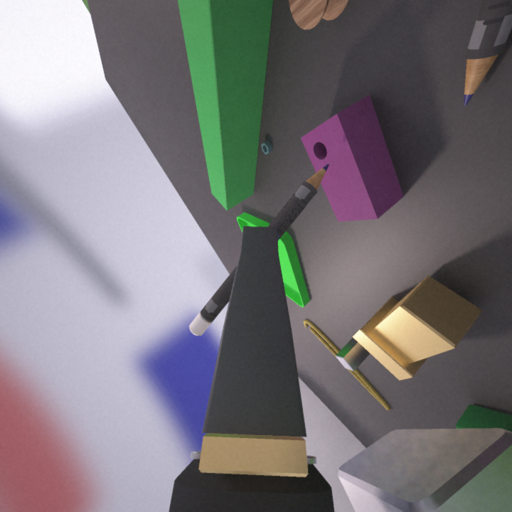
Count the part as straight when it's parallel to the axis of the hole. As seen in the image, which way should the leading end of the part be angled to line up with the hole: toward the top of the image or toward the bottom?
bottom

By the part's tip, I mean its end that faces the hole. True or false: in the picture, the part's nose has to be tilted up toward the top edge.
False

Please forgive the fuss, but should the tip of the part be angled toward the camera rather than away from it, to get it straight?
No

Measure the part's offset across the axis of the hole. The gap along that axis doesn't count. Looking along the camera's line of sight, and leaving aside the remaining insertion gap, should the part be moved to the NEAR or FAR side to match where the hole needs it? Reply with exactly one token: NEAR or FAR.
FAR

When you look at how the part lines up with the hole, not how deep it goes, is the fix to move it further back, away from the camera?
Yes

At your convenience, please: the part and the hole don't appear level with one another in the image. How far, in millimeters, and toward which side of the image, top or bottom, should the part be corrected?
Toward the top, 8.9 mm
